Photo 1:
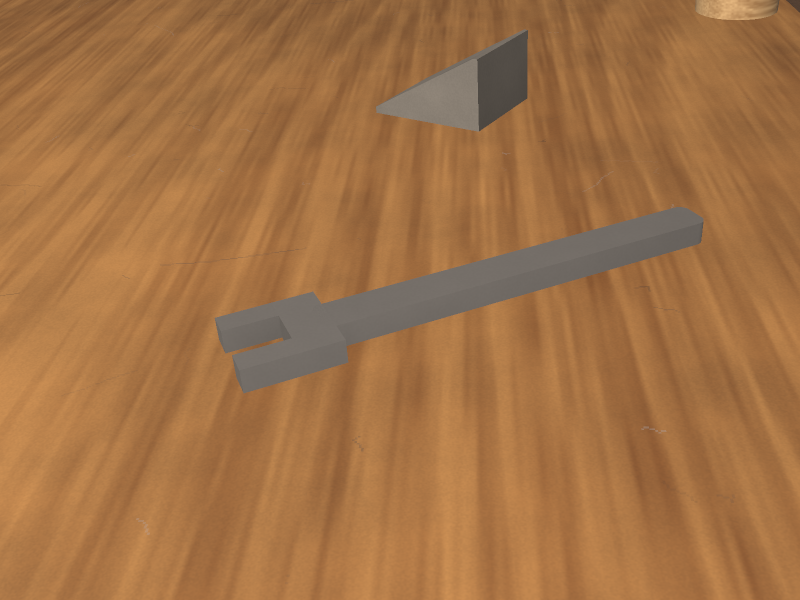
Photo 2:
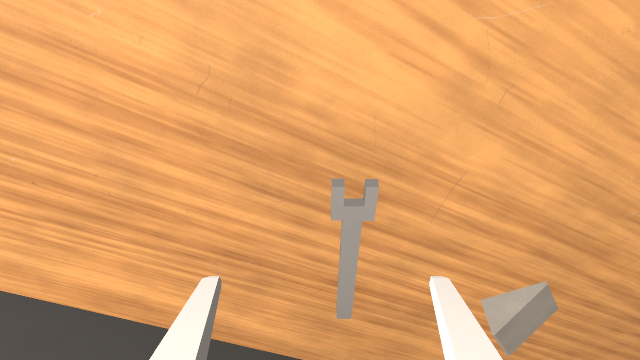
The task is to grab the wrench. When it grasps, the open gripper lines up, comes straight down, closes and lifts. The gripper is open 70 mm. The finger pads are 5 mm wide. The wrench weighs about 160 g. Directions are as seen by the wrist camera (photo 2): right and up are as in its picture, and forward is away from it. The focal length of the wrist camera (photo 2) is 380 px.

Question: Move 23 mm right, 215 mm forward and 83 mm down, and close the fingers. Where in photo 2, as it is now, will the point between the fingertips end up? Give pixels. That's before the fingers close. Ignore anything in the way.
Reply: [347, 308]

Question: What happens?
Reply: It's held firmly, and lifts cleanly.

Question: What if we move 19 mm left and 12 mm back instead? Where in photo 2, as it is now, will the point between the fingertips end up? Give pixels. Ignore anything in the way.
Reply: [263, 288]

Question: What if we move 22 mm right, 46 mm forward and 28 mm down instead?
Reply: [371, 313]

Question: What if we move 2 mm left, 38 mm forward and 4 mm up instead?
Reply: [318, 248]
